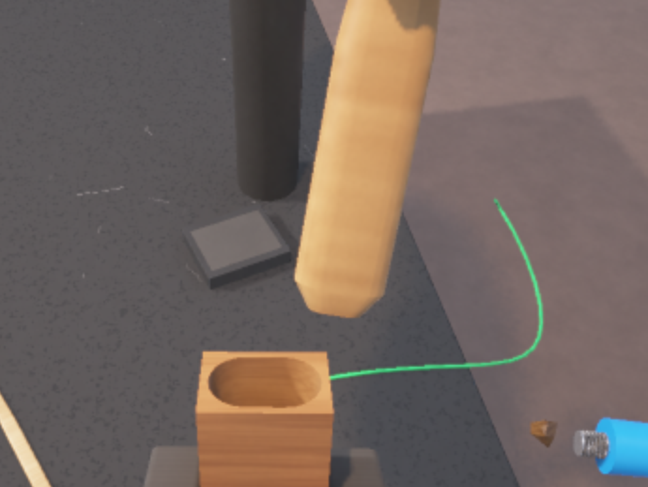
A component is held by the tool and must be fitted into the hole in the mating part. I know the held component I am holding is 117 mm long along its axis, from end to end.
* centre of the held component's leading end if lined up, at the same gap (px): (264, 331)
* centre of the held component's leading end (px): (334, 310)

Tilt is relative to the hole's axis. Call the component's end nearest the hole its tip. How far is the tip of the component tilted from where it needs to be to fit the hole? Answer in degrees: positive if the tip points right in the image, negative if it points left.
-8°

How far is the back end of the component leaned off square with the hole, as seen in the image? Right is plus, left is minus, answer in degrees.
8°
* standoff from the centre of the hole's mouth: 9.2 mm
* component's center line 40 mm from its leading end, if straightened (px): (352, 38)
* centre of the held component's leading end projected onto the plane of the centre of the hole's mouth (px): (331, 359)

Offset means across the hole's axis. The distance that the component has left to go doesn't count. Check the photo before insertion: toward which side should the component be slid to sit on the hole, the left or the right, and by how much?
The left, 10.1 mm
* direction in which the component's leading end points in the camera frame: [-0.15, 0.96, 0.26]

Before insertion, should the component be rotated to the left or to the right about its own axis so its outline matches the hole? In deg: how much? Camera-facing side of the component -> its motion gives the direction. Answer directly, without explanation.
right, 2°
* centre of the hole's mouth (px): (264, 381)

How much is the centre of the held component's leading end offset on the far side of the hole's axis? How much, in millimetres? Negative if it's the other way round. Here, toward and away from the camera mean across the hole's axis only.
6.1

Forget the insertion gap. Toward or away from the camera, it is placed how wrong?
Too far away from the camera

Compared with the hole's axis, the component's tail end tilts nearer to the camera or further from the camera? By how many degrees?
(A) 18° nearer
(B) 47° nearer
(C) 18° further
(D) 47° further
C

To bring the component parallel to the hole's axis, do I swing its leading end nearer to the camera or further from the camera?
further
